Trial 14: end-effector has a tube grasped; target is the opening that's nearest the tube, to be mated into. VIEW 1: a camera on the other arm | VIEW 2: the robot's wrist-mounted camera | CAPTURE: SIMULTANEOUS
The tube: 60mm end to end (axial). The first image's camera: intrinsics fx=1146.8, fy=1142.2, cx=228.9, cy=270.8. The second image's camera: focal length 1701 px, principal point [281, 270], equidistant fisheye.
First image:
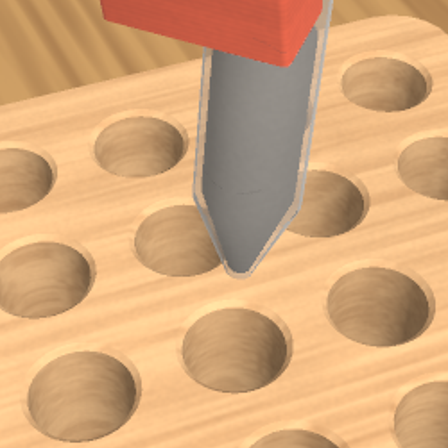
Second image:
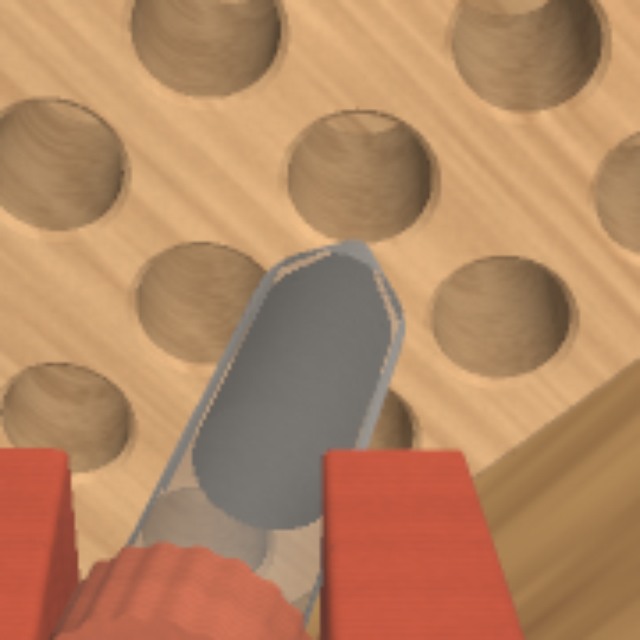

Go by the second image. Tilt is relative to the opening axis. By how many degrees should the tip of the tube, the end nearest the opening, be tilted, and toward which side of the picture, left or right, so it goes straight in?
10° to the left
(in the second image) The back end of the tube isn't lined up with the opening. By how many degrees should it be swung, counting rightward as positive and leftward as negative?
+10°
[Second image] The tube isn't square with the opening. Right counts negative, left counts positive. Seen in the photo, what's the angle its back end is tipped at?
10°
